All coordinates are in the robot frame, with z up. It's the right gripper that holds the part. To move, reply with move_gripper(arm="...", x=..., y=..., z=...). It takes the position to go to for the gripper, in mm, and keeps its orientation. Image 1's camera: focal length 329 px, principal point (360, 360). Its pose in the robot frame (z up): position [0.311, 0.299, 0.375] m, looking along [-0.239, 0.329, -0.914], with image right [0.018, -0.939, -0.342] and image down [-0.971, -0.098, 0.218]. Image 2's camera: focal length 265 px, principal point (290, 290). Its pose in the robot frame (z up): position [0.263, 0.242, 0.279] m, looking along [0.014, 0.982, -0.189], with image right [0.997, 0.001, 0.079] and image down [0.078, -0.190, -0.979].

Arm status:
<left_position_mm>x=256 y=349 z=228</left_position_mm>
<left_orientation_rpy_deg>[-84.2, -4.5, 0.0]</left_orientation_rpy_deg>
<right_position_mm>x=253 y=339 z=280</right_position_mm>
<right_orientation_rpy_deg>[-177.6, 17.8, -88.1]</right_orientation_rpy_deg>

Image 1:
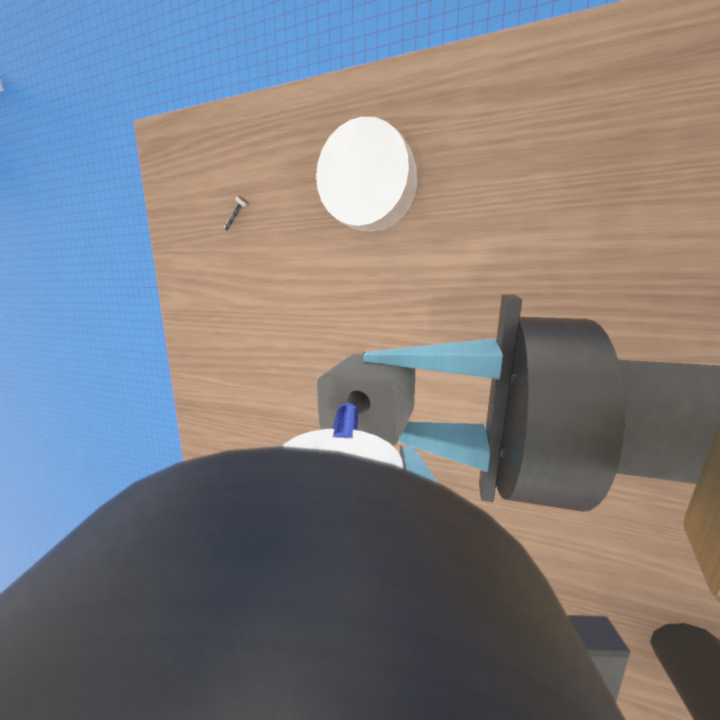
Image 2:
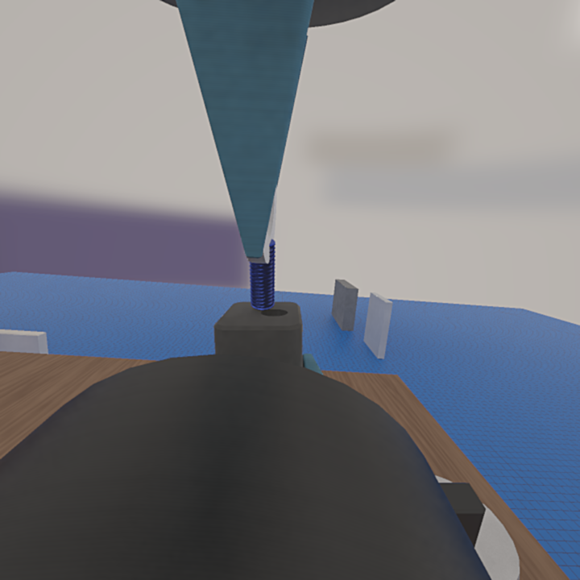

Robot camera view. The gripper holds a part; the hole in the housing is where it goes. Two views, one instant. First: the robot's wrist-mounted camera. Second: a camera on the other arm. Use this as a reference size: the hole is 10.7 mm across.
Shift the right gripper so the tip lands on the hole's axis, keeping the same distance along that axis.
move_gripper(arm="right", x=258, y=335, z=280)
